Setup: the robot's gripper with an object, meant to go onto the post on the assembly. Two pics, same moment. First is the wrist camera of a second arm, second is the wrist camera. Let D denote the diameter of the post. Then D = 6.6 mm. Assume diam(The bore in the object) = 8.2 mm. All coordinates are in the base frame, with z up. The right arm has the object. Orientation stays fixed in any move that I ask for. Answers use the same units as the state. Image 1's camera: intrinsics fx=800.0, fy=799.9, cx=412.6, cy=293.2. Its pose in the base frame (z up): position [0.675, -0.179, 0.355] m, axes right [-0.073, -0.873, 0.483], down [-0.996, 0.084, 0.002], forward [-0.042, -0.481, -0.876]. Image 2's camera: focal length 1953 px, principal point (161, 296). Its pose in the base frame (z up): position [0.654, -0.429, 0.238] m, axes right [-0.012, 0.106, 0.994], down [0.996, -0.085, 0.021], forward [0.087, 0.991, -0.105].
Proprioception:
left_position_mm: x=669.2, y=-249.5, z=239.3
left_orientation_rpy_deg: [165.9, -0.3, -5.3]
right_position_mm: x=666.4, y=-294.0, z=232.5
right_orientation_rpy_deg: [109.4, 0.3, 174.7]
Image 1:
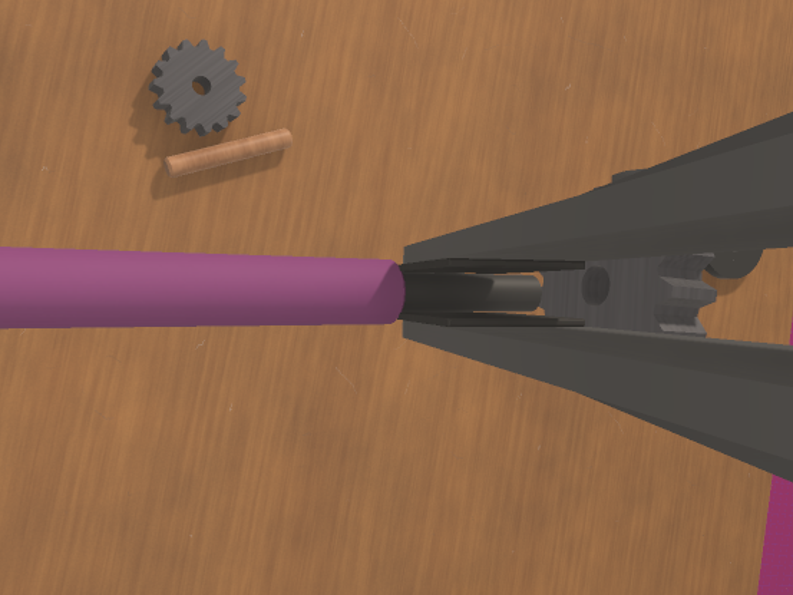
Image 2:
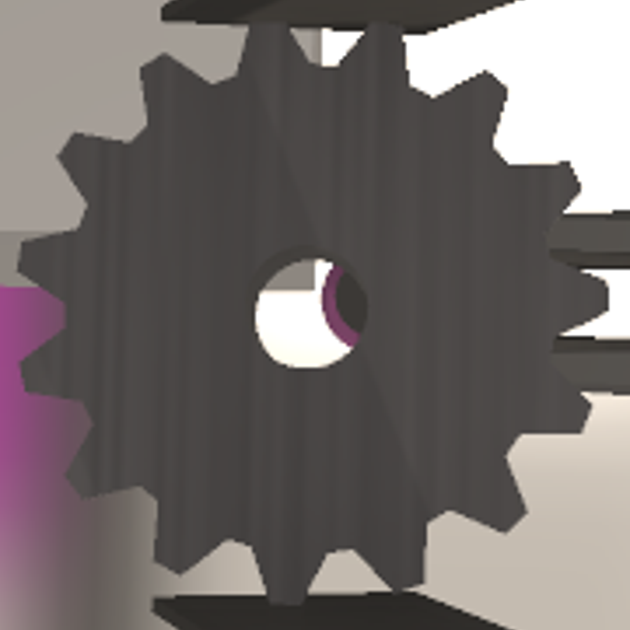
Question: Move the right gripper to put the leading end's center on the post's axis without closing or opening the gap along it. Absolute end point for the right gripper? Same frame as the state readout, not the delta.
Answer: x=664.7, y=-293.9, z=237.0
